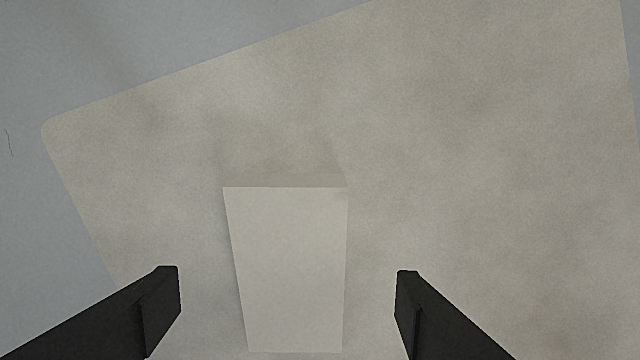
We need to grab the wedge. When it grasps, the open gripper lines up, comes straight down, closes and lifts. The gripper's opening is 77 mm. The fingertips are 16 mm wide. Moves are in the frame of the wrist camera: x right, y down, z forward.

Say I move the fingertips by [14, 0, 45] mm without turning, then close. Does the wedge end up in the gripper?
No

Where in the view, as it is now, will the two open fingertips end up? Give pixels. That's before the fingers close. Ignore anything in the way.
[246, 258] and [401, 261]

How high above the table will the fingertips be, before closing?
20 mm

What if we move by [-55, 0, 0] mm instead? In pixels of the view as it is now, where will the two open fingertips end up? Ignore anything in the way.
[26, 289] and [240, 293]

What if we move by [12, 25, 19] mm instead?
[229, 334] and [413, 338]
